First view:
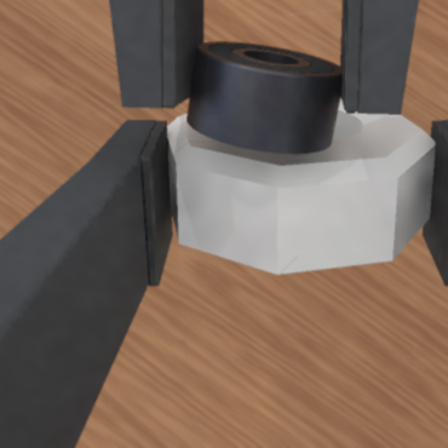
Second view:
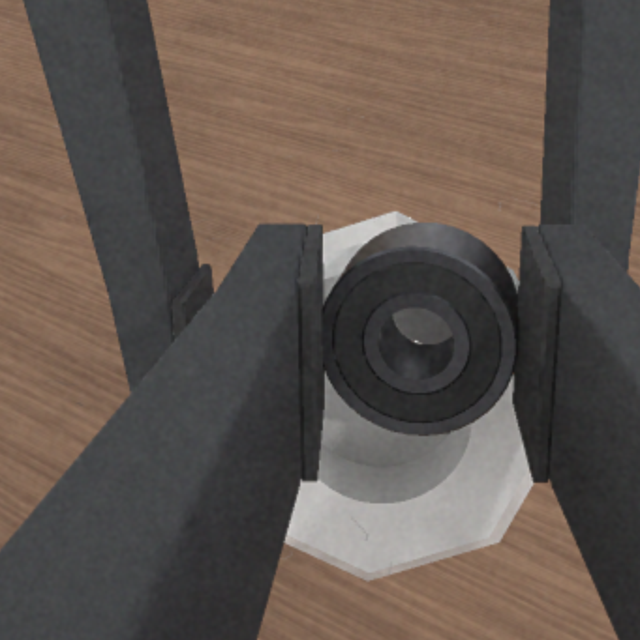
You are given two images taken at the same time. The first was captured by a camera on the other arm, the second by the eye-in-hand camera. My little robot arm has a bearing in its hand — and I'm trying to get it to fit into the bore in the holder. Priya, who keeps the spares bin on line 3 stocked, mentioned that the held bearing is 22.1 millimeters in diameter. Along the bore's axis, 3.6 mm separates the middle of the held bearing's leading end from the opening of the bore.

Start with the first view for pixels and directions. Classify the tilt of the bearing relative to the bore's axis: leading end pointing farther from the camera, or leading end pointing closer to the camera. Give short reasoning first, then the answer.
Leading end at (259, 128)
10 mm back along its center line: (270, 64)
If it were straight, that would be at (259, 63)
The difference has a component of 0.5 px farther from the camera
At about 1.45 px/mm, that's 0.5 / 1.45 = 0.3 mm
Its rear end leans asin(0.3 / 10) = 2° that way, so its leading end points closer to the camera
Answer: closer
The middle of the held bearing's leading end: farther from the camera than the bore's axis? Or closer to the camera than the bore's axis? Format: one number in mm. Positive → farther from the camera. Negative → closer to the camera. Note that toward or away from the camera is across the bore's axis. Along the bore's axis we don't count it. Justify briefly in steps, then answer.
The first view: leading end at (259, 128), bore at (297, 122)
The second view: leading end at (426, 311), bore at (382, 421)
Let g be the gap along the axis, d the offset away from the first view's camera, and s the offset to the right in the first view
s ≈ -6.1 mm
In the first view it looks -1.0 mm out along the axis: 0.96 g + 0.29 d + 0.01 s = -1.0
In the second view it looks -12.7 mm out along the axis: 0.38 g + 0.92 d + 0.03 s = -12.7
Solving: g = 3.6 mm, d = -15.1 mm
Answer: -15.1
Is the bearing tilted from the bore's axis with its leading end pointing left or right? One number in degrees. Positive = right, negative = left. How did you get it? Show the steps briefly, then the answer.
Leading end at (259, 128)
10 mm back along its center line: (270, 64)
If it were straight, that would be at (259, 63)
The difference has a component of 10.8 px right
At about 6.83 px/mm, that's 10.8 / 6.83 = 1.6 mm
Its rear end leans asin(1.6 / 10) = 9° that way, so its leading end points left
Answer: -9
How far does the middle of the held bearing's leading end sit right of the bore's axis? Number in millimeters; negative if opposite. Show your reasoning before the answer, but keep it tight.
Leading end at (259, 128), bore at (297, 122)
Gap along the axis ≈ 3.6 mm
Pushed straight in, it lands at (259, 151)
Its miss has a component of 37.4 px left
Scale that way ≈ 6.14 px/mm
Offset = 37.4 / 6.14 = 6.1 mm
Answer: -6.1
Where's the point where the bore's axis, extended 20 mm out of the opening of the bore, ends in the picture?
(299, 6)
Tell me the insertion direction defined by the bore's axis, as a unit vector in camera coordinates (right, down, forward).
[-0.01, 0.96, 0.29]
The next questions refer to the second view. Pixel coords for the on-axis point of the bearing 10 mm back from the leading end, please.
(417, 340)
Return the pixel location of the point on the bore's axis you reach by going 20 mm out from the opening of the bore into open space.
(383, 493)
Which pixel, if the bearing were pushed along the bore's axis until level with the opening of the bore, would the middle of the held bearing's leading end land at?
(425, 303)
